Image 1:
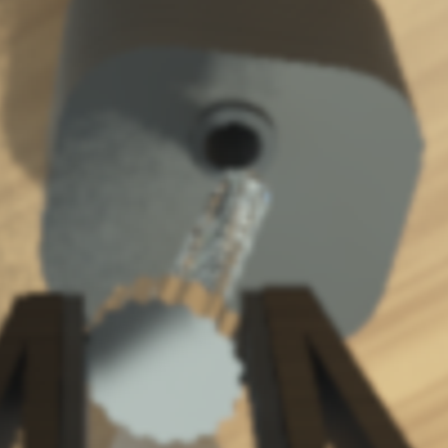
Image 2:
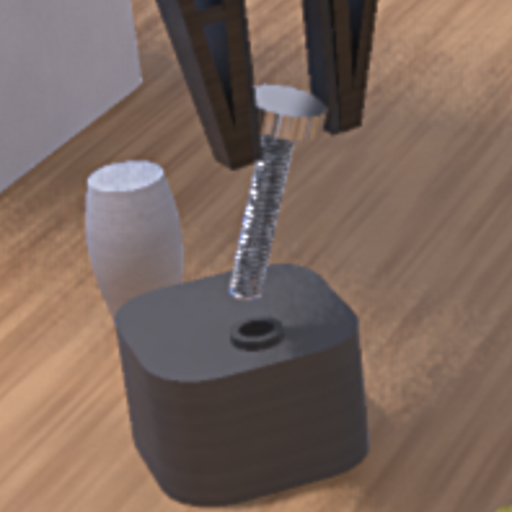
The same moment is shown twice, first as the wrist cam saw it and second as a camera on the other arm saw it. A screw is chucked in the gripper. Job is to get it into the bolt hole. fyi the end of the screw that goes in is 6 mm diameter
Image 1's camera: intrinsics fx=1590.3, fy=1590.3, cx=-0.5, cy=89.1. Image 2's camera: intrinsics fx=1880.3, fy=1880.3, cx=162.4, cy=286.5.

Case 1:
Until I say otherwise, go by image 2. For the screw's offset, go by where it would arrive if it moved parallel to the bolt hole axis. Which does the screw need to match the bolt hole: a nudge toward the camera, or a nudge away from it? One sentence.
It needs a nudge toward the camera.
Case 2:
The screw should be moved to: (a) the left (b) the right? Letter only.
b
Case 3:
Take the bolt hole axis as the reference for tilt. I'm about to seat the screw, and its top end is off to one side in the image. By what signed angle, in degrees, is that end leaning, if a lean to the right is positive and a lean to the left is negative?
17°
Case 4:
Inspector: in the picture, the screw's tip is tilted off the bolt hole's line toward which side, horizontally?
Left
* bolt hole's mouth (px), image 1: (233, 147)
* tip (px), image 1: (241, 194)
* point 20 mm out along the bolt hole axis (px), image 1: (245, 253)
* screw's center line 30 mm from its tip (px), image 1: (179, 329)
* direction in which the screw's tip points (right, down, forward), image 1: [0.32, -0.35, 0.88]
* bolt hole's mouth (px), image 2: (256, 328)
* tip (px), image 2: (244, 293)
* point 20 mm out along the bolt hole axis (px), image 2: (244, 228)
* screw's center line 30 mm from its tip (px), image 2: (277, 141)
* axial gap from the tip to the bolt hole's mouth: 7 mm
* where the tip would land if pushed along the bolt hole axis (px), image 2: (248, 326)
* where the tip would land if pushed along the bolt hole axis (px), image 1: (237, 160)
